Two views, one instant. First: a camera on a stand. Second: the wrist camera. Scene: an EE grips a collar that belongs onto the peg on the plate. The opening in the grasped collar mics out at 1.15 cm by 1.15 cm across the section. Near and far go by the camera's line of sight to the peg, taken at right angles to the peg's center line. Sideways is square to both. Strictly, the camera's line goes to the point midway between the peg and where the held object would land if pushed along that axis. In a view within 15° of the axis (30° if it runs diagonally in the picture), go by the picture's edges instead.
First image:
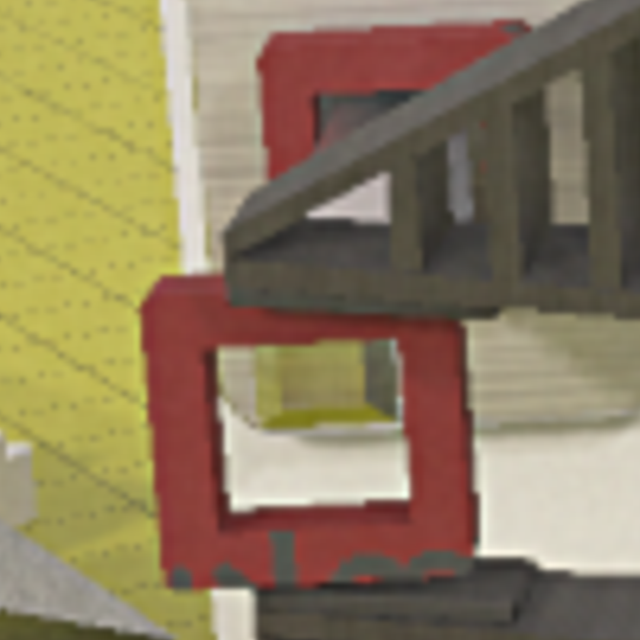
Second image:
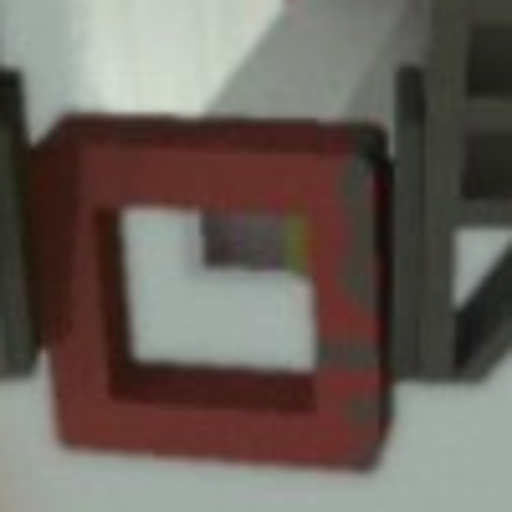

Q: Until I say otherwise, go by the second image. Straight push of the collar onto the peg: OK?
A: Yes. It's lined up and straight, so slide it straight on.
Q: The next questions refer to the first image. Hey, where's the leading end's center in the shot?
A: x=318, y=412
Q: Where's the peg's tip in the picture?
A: x=320, y=367
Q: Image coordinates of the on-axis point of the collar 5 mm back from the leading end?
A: x=307, y=435
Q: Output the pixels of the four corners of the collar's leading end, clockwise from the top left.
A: x=151, y=274, x=460, y=258, x=483, y=548, x=176, y=566
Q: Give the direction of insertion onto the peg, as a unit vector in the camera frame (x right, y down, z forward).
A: [-0.12, -0.21, 0.97]
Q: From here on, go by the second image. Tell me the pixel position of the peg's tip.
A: x=243, y=229
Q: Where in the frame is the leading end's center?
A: x=228, y=270
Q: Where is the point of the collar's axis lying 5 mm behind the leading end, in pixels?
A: x=205, y=310
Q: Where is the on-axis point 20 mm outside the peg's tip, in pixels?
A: x=147, y=385
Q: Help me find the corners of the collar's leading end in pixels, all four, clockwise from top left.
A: x=55, y=107, x=390, y=119, x=397, y=428, x=84, y=406
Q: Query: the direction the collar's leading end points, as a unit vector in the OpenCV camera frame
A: [0.22, -0.42, 0.88]
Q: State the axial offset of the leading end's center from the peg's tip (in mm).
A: 7
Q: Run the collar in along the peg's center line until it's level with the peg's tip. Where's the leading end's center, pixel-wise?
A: x=258, y=222
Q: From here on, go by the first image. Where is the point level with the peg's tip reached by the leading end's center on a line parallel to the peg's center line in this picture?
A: x=330, y=381
